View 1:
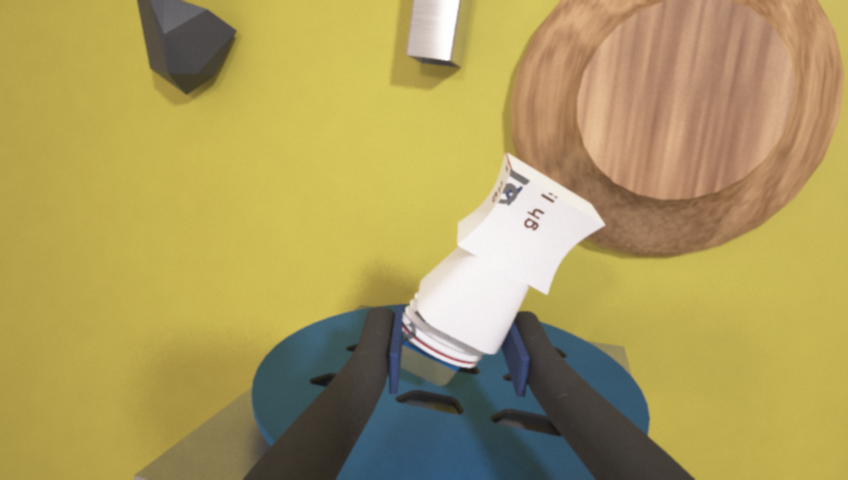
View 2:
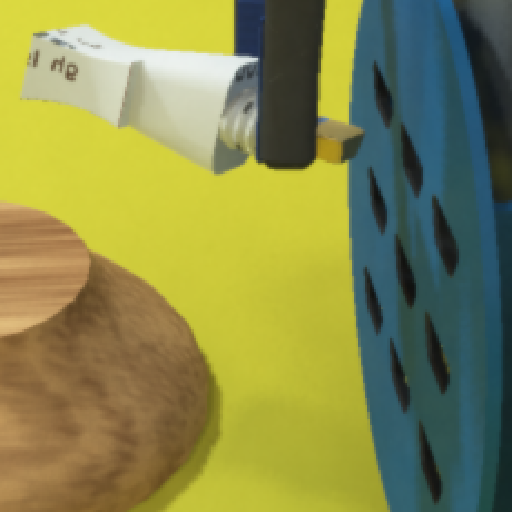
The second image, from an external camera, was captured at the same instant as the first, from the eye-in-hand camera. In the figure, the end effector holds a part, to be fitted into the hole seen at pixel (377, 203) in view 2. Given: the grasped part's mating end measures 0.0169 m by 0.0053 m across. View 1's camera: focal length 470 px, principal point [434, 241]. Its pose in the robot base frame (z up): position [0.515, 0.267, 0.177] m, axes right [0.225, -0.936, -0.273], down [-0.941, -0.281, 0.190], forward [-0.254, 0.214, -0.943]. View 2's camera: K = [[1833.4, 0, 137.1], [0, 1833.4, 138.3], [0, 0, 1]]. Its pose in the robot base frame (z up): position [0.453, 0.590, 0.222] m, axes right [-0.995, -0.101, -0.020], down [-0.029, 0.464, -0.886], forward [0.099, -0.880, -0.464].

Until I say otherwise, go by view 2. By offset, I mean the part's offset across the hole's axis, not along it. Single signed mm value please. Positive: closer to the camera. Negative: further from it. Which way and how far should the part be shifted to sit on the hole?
-42
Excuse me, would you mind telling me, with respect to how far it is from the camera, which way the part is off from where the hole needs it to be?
Too near the camera
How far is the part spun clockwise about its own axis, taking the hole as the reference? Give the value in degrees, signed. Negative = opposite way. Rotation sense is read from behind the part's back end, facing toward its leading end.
-17
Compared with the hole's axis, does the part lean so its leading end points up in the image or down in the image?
down
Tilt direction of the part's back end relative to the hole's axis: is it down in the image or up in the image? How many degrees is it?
up, 19°
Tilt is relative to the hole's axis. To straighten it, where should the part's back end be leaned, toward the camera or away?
It should be leaned toward the camera.
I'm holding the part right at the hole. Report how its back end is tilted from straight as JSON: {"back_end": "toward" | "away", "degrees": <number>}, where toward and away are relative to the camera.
{"back_end": "away", "degrees": 24}
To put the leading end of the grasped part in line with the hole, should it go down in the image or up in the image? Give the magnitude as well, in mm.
down, 11 mm
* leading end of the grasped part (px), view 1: [417, 369]
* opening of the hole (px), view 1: [534, 379]
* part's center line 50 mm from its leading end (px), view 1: [522, 229]
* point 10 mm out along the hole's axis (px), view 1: [537, 350]
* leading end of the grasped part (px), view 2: [351, 148]
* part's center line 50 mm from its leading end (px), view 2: [109, 77]
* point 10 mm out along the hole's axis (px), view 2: [329, 206]
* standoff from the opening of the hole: 12 mm
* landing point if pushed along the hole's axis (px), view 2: [415, 144]
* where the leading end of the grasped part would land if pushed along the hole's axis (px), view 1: [415, 408]
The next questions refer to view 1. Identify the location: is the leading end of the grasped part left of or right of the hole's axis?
left
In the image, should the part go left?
No
